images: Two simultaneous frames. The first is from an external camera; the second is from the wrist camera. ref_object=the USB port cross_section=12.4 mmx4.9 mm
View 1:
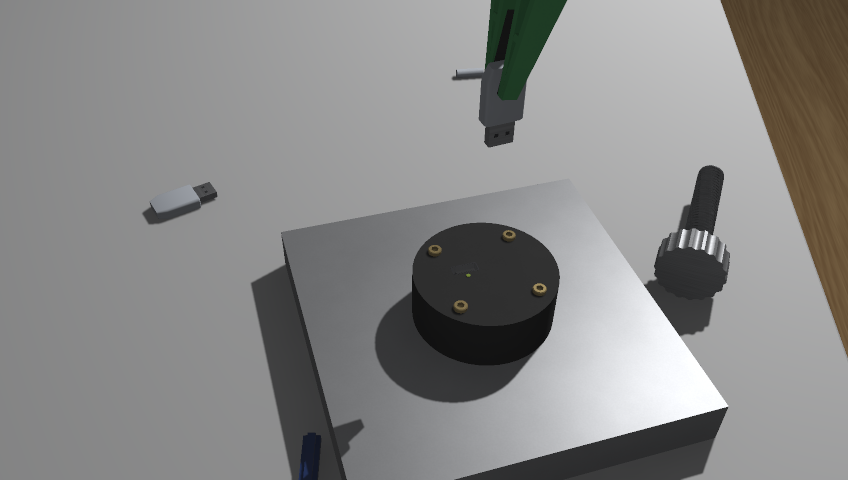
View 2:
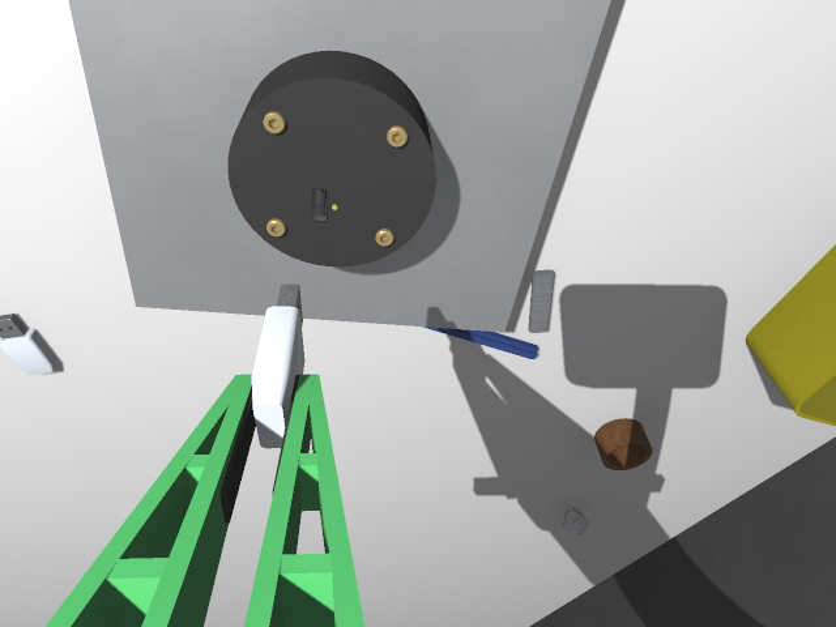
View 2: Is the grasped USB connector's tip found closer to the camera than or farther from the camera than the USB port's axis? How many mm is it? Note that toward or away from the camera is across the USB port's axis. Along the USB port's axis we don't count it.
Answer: closer, 12.5 mm
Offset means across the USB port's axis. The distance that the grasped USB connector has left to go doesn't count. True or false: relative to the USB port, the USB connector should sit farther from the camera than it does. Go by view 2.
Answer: True
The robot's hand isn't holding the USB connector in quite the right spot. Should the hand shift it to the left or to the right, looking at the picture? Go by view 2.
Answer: It should shift it to the right.
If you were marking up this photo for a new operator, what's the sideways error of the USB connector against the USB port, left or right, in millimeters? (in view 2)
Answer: Left, 3.5 mm
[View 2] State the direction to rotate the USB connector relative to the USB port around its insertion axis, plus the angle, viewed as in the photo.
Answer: clockwise, 5°
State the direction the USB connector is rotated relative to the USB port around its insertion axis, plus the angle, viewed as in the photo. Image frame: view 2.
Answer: counterclockwise, 5°
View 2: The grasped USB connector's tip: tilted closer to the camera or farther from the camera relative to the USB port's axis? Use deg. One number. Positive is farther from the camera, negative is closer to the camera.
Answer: 0
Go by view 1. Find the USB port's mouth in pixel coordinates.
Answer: [464, 268]
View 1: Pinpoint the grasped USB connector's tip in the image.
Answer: [498, 142]
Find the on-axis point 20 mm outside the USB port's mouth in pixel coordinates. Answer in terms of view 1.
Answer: [466, 237]
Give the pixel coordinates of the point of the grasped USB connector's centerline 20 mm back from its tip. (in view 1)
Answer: [502, 103]
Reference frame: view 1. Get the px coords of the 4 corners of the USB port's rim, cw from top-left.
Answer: [451, 267], [475, 262], [478, 269], [454, 274]
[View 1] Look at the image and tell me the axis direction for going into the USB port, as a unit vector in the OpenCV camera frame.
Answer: [-0.01, 0.74, 0.67]
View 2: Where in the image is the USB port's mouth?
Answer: [320, 205]
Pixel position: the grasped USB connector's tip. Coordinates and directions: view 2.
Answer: [292, 302]
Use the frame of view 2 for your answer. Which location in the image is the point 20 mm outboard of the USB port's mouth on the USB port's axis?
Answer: [315, 236]
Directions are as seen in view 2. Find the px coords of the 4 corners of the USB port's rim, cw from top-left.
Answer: [313, 189], [327, 190], [326, 221], [312, 219]
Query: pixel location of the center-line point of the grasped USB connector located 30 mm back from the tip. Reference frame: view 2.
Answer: [276, 393]
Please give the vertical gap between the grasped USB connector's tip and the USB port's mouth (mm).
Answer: 70.8 mm
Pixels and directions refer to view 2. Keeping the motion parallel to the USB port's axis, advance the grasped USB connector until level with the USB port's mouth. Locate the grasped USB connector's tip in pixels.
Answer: [314, 172]
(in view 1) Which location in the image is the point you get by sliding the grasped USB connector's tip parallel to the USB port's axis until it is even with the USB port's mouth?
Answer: [488, 260]
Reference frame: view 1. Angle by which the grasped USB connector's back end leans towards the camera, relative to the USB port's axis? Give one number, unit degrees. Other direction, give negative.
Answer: 0
